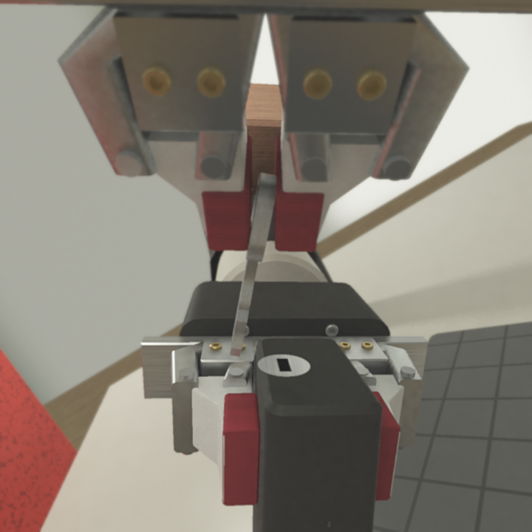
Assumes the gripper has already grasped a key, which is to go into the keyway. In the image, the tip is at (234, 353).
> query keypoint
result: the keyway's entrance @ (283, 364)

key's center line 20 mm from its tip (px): (248, 282)
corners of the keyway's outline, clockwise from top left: (276, 358), (287, 358), (292, 371), (279, 371)
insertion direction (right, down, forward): [-0.03, 0.99, 0.16]
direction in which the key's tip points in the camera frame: [-0.19, 0.95, 0.24]
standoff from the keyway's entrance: 3.3 mm
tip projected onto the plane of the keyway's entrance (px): (234, 365)
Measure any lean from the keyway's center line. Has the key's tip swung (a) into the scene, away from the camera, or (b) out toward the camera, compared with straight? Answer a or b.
a
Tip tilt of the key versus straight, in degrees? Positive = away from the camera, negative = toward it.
+5°
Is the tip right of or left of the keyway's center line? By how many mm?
13.1 mm left
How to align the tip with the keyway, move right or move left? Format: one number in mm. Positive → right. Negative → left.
13.1
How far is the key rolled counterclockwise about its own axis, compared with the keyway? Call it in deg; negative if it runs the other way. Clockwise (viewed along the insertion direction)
-1
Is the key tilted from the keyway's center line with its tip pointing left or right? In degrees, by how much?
9° left
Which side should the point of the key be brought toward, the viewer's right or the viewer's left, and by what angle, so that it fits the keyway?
The viewer's right, 9°
